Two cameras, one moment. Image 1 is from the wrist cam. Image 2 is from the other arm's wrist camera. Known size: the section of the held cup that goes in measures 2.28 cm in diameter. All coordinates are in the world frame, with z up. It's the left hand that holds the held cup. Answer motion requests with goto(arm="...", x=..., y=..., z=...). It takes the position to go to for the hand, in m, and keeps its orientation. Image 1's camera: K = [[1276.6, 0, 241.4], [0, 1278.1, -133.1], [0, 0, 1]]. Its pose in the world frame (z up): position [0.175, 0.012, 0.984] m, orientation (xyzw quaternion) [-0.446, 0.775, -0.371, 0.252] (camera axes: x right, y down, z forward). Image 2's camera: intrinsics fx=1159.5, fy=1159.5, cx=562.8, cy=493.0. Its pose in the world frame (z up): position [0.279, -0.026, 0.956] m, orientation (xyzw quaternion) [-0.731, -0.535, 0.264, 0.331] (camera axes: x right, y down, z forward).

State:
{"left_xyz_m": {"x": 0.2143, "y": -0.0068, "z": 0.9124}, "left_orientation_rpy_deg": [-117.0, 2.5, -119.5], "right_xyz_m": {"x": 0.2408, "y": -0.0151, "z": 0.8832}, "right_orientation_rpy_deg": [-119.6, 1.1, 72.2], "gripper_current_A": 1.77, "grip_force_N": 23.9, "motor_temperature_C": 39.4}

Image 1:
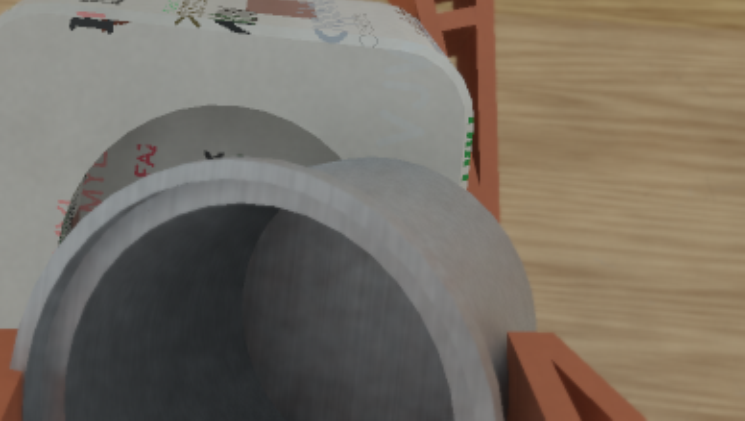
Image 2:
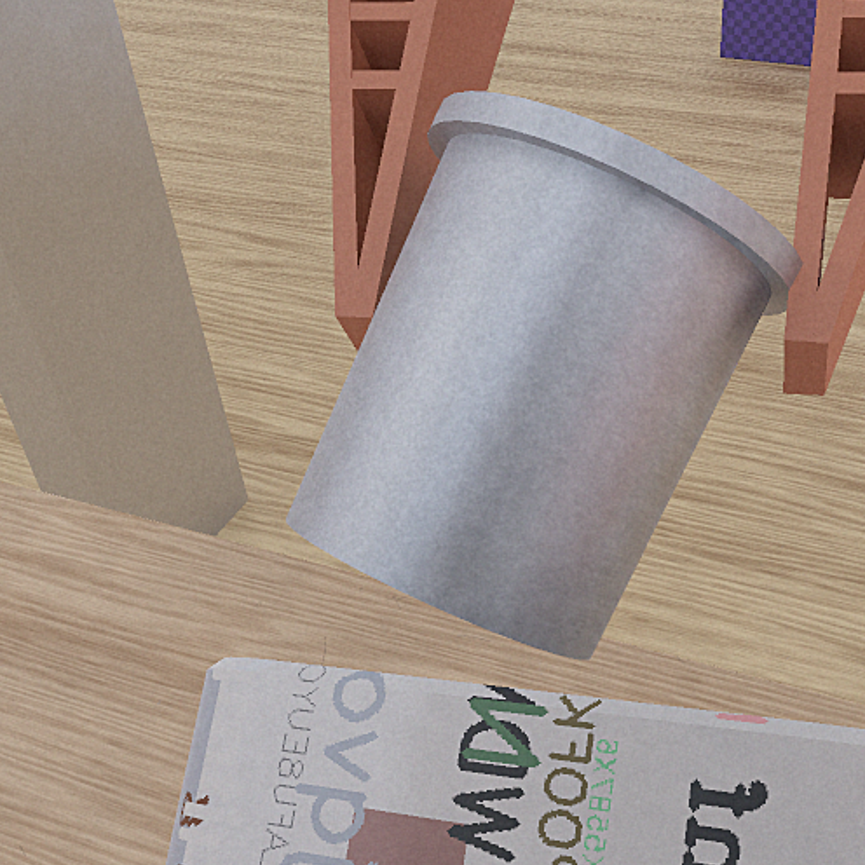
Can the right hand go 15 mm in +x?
goto(arm="right", x=0.2558, y=-0.0151, z=0.8832)
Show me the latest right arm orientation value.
[-119.6, 1.1, 72.2]
